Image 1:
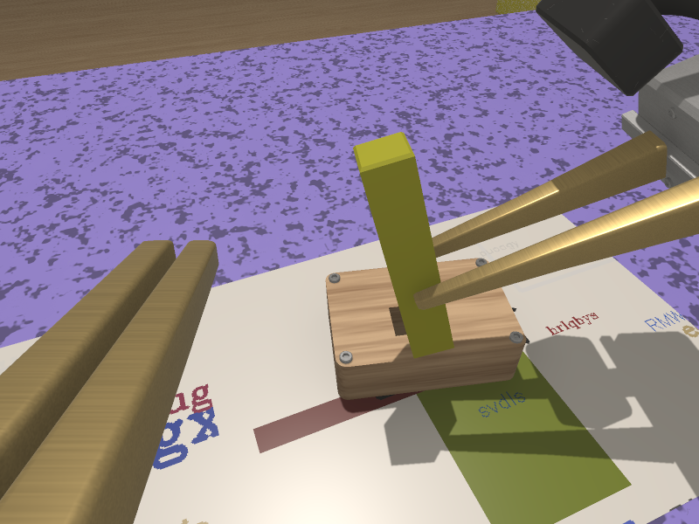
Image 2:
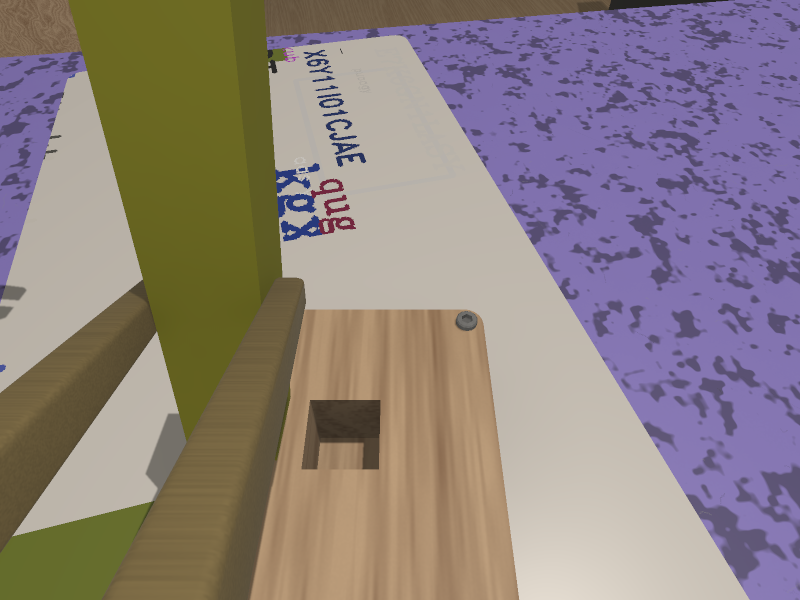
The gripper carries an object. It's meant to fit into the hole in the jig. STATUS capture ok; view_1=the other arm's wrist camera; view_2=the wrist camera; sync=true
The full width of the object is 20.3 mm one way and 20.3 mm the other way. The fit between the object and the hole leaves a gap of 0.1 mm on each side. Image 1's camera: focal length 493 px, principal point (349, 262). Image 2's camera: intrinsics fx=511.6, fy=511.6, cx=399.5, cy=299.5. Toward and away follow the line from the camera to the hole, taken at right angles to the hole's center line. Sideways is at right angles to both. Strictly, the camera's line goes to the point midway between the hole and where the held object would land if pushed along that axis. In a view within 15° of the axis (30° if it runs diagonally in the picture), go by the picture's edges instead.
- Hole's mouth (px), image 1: (410, 319)
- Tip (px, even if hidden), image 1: (429, 339)
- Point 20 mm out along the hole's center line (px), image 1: (412, 294)
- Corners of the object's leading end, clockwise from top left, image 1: (408, 331), (442, 322), (451, 348), (416, 357)
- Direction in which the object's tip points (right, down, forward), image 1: [0.26, 0.74, 0.62]
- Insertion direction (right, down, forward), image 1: [0.02, 0.73, 0.69]
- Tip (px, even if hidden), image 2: (244, 427)
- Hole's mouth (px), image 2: (342, 433)
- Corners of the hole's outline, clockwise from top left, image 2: (310, 399), (380, 399), (378, 469), (301, 469)
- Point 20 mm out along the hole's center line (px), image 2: (335, 398)
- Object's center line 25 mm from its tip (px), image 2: (233, 356)
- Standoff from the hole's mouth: 11.8 mm
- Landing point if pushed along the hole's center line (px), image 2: (254, 446)
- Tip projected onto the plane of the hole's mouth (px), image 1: (427, 353)
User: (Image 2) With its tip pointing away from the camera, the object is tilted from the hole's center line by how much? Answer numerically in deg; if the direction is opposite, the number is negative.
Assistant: -10
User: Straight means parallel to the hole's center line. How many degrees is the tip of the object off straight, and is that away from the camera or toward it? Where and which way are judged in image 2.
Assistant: 10°, toward the camera
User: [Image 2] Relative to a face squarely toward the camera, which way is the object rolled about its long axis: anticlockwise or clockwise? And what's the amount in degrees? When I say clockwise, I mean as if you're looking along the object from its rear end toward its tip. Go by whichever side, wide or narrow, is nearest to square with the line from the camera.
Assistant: Clockwise, 20°
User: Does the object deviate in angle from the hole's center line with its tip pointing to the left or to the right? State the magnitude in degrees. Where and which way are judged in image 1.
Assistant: Right, 14°
